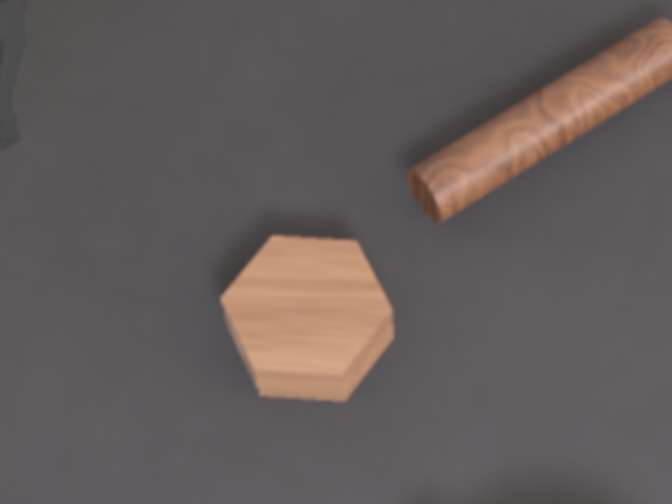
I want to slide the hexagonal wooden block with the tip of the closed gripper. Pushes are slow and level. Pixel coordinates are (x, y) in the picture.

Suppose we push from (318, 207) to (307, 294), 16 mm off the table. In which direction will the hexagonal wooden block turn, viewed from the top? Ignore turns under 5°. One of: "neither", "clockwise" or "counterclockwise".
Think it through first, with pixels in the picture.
In the picture, it goes mostly down.
The center of mass is at (308, 318). Projected to the push's height, it's at (307, 313).
The push's line passes through the center of mass.
Pushing down, through the center of mass, slides it with almost no turn.
Answer: neither
